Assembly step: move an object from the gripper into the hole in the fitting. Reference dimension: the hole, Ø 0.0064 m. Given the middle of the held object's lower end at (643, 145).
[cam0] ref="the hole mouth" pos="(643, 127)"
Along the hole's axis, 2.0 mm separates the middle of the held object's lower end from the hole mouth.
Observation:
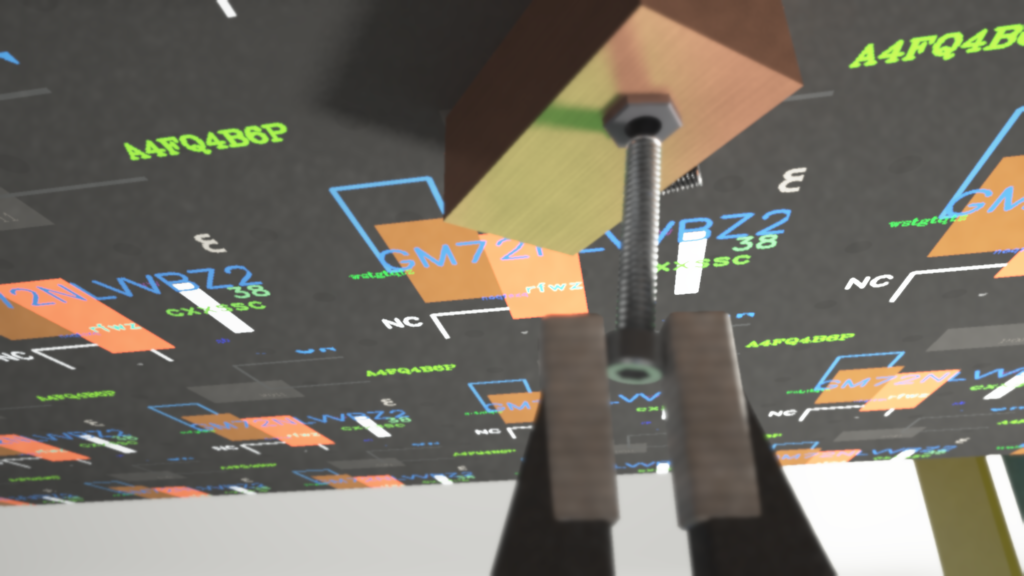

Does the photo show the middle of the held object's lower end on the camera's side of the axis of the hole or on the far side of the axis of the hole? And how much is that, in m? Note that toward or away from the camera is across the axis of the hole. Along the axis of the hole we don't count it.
0.0022 m to the far side
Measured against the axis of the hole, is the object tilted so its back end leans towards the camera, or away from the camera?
Towards
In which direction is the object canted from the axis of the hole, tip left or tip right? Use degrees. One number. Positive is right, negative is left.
7.7
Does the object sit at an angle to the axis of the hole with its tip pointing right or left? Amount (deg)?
7.7° right
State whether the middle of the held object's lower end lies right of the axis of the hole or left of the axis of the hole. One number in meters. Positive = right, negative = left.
-0.0003
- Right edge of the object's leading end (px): (660, 144)
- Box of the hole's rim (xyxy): [624, 115, 662, 139]
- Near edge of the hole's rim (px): (641, 115)
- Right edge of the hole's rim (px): (662, 124)
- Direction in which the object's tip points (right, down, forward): [0.12, -0.89, 0.44]
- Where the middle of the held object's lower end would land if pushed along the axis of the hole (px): (642, 135)
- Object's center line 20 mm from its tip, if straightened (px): (656, 247)
